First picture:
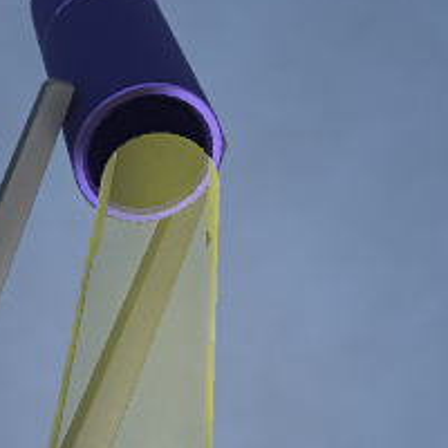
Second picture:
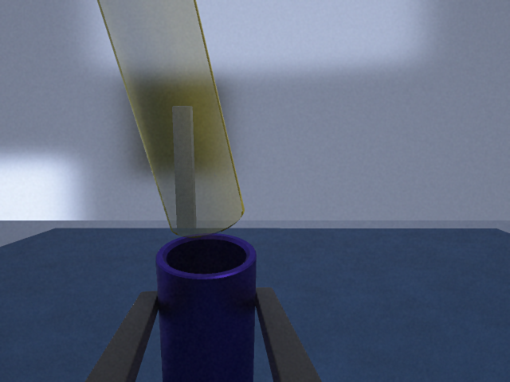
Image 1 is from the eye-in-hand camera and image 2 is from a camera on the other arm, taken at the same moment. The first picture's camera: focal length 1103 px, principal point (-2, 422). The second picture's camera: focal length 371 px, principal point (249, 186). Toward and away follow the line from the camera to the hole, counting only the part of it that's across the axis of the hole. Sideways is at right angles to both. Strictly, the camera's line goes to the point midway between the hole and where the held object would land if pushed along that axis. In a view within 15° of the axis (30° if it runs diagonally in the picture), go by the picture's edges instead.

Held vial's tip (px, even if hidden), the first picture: (159, 184)
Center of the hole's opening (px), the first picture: (148, 156)
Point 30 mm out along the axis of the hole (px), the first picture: (179, 237)
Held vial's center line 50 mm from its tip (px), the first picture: (141, 341)
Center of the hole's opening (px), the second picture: (206, 252)
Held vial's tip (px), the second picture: (208, 219)
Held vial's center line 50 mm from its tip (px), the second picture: (156, 31)
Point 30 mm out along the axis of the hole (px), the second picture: (205, 150)
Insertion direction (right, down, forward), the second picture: [-0.02, 0.96, 0.27]
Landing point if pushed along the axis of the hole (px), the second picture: (208, 252)
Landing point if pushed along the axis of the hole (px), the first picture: (149, 159)
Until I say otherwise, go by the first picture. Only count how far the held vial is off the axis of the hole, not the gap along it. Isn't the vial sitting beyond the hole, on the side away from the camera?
Yes
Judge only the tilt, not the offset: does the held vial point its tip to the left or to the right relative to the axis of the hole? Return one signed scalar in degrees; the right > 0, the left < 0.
12
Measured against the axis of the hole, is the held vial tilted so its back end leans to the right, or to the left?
Left
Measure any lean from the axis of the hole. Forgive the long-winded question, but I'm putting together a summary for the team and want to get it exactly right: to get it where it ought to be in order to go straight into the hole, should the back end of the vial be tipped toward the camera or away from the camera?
Away
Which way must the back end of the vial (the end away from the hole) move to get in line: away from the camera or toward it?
Away from the camera
